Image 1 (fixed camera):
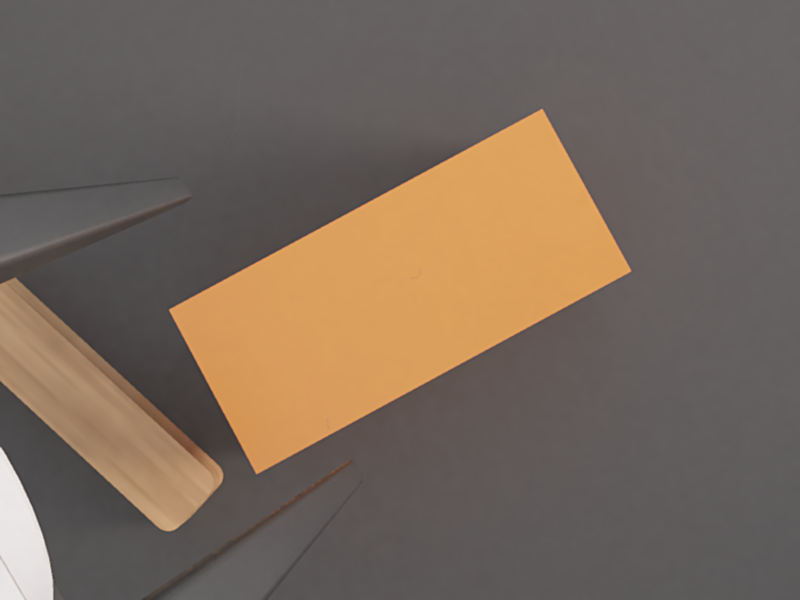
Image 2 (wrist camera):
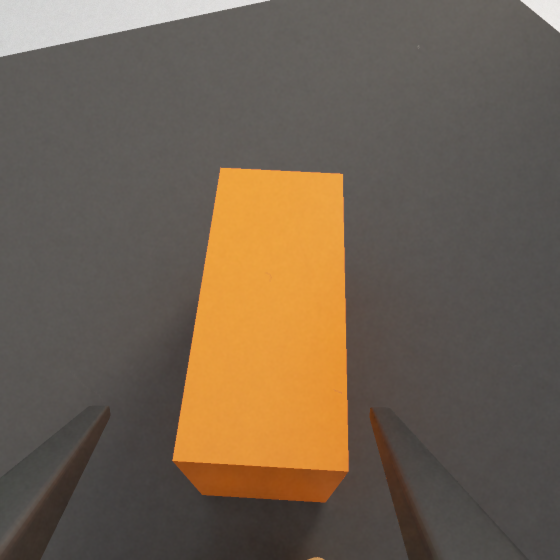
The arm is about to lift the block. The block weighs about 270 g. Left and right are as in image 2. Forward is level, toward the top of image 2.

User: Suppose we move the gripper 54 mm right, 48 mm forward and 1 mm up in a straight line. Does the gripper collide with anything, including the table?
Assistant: Yes
